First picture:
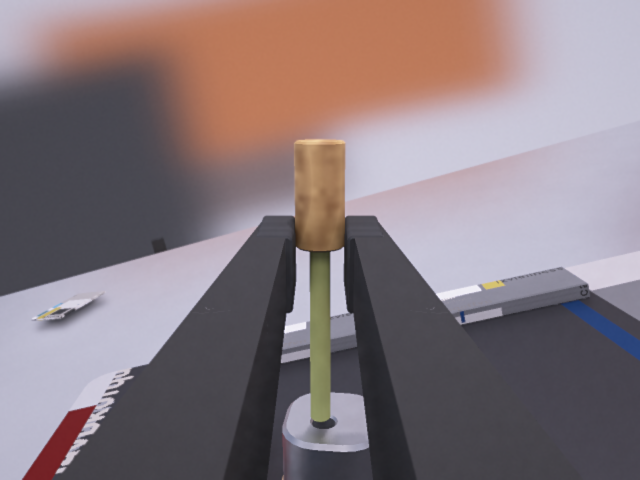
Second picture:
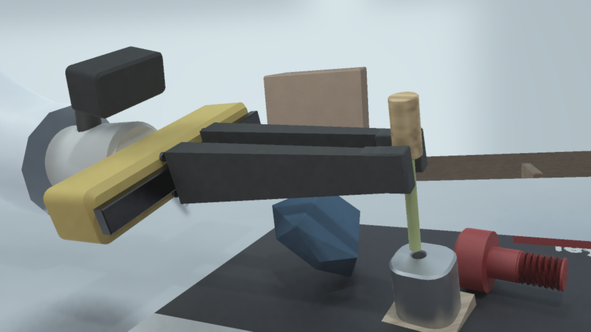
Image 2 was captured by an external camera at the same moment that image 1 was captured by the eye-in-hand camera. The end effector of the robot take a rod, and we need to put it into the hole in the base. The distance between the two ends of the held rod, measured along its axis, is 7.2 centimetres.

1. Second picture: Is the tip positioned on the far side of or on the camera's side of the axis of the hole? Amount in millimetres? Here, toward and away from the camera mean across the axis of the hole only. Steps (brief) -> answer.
The second picture: tip at (415, 249), hole at (418, 254)
The first picture: tip at (320, 417), hole at (323, 421)
Let g be the gap along the axis, d the offset away from the second picture's camera, and s the offset to the right in the second picture
s ≈ -1.2 mm
In the second picture it looks 2.4 mm out along the axis: 0.83 g + 0.55 d = 2.4
In the first picture it looks -0.9 mm across the axis (right is positive): -0.94 d - 0.33 s = -0.9
Solving: g = 2.0 mm, d = 1.4 mm
Answer: Far side, 1.4 mm

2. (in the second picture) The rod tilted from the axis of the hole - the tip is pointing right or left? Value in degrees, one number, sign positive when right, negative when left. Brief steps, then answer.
Tip at (415, 249)
50 mm back along its center line: (407, 146)
If it were straight, that would be at (402, 146)
The difference has a component of 4.8 px right
At about 2.48 px/mm, that's 4.8 / 2.48 = 1.9 mm
Its rear end leans asin(1.9 / 50) = 2° that way, so its tip points left
Answer: -2

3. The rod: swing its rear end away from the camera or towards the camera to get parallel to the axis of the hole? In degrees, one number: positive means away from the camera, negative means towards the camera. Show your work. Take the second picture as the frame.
If it were straight, the rod would be seen about 57° from end-on
It's seen about 56° from end-on
Its rear end leans 57 - 56 = 1° towards the camera, so its tip points away from the camera
Answer: 1
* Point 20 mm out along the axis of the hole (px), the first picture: (323, 352)
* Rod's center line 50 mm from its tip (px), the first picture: (319, 231)
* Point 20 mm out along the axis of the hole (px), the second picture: (413, 215)
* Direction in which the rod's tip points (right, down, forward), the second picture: [0.16, 0.91, 0.38]
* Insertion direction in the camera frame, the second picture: [0.20, 0.91, 0.36]
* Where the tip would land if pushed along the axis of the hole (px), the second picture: (415, 253)
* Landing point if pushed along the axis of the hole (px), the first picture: (320, 424)

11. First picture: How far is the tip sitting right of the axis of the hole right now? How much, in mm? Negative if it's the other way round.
-0.9

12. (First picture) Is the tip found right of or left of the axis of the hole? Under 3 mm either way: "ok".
ok
